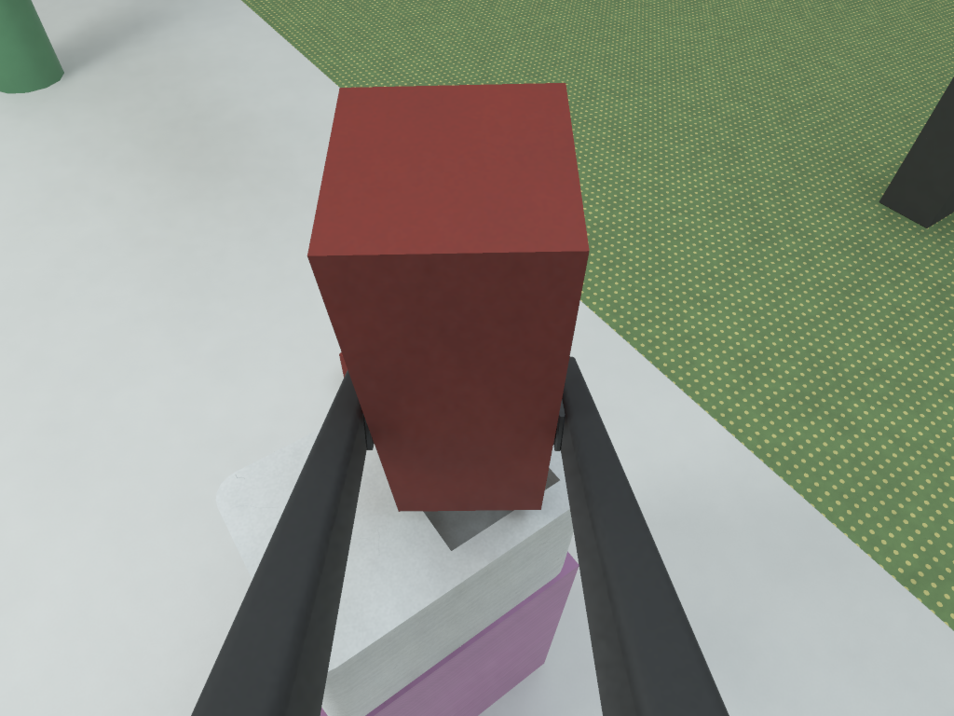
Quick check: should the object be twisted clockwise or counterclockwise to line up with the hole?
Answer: counterclockwise

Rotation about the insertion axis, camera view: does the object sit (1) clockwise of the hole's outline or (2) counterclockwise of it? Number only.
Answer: 1

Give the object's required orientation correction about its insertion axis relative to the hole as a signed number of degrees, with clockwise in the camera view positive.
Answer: -35°

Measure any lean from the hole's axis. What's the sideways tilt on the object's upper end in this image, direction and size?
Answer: Left, 2°

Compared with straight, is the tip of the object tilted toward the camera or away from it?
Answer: The tip is tilted 8° away from the camera.
